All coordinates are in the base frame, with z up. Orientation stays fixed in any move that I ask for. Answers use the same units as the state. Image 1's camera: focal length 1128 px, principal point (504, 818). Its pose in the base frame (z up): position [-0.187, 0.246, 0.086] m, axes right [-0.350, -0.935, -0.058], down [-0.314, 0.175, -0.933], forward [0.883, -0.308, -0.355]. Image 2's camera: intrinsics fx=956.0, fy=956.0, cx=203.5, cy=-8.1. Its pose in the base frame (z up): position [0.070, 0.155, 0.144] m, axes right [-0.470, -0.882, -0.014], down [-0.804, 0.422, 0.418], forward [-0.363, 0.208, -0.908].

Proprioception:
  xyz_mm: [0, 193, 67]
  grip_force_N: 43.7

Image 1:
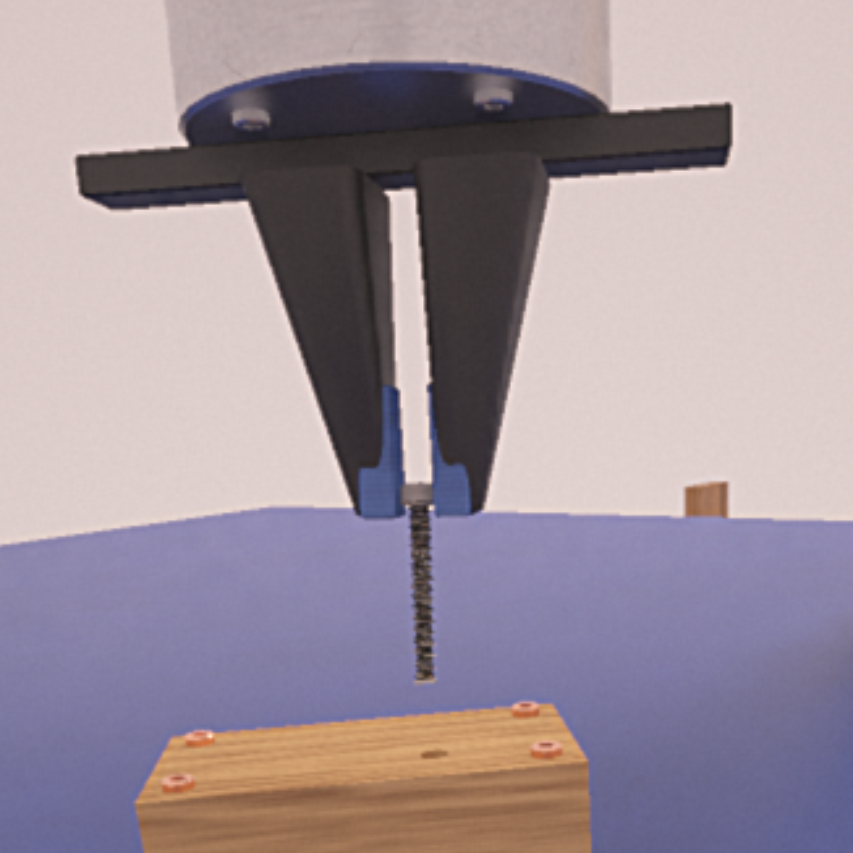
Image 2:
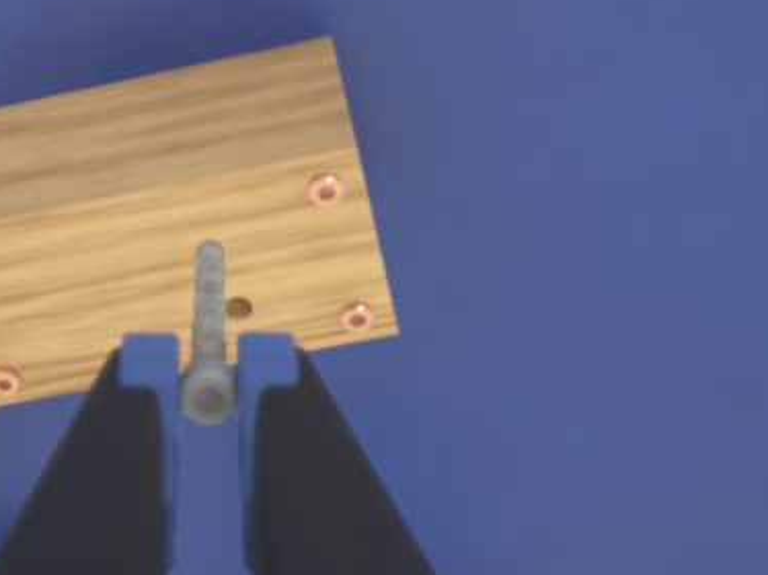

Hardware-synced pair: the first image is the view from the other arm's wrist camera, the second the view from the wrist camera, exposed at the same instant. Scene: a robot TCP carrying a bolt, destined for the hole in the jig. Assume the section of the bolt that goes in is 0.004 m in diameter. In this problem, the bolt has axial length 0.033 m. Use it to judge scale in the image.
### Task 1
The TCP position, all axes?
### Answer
[0, 193, 67]
